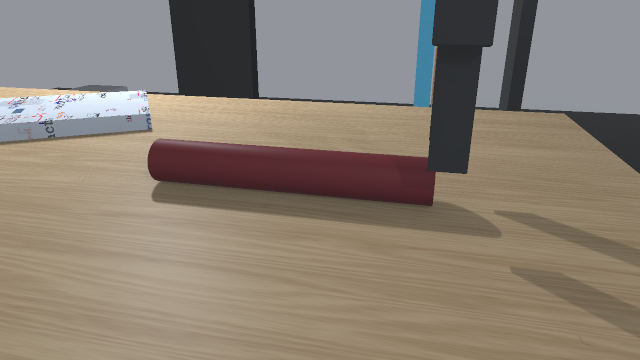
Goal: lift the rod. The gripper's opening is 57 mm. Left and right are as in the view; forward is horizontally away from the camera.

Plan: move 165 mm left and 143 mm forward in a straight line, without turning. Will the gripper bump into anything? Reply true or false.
false
